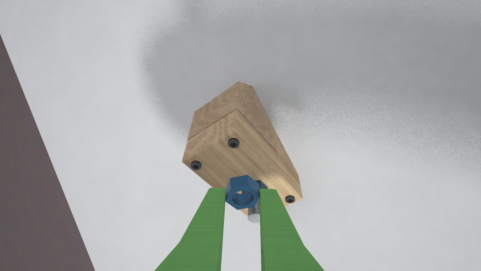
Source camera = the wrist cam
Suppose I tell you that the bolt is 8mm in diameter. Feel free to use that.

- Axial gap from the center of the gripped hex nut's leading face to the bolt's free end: 5.0 mm
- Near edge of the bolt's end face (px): [255, 214]
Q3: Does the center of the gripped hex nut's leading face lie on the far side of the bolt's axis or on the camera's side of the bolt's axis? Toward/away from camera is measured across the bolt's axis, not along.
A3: Camera's side
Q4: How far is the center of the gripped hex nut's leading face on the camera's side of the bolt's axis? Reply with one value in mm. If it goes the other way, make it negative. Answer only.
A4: 29.5
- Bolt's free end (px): [255, 218]
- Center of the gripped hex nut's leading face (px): [241, 186]
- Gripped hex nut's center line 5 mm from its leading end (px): [242, 195]
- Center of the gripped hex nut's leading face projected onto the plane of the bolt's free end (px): [242, 177]
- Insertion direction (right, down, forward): [0.02, -0.61, 0.79]
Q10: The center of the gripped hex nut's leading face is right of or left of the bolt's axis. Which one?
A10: Left
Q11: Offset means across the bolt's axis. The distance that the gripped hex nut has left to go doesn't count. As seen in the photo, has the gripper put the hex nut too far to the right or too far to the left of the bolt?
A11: It has put it too far to the left.
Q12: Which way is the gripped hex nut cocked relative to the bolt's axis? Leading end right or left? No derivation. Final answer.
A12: Left
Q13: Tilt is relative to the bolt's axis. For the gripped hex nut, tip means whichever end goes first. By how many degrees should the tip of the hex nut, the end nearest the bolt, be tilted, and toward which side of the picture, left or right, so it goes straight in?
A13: 5° to the right
